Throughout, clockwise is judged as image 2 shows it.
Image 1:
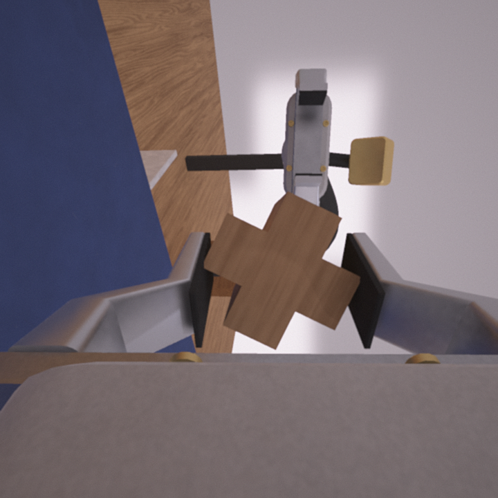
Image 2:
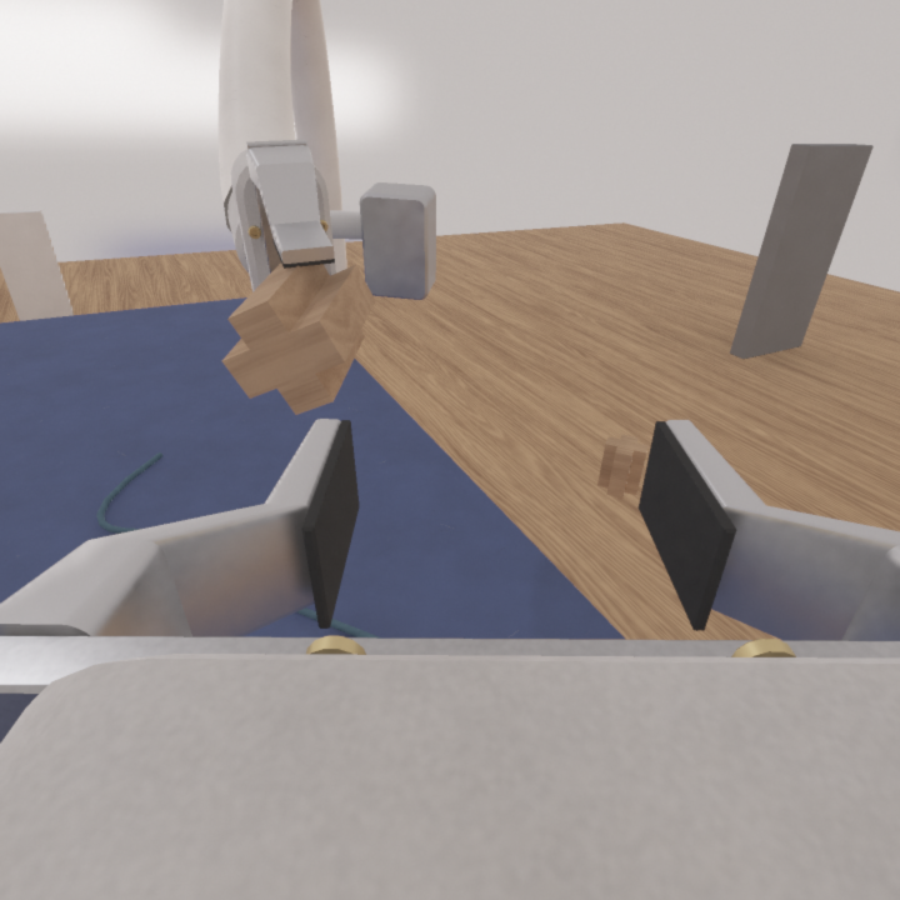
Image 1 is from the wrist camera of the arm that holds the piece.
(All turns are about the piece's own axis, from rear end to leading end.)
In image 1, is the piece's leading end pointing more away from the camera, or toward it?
away
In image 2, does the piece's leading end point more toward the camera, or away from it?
toward
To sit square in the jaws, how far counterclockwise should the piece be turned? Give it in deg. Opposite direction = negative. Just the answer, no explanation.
-26
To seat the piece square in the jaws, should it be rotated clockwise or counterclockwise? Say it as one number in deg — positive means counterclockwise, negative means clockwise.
-26
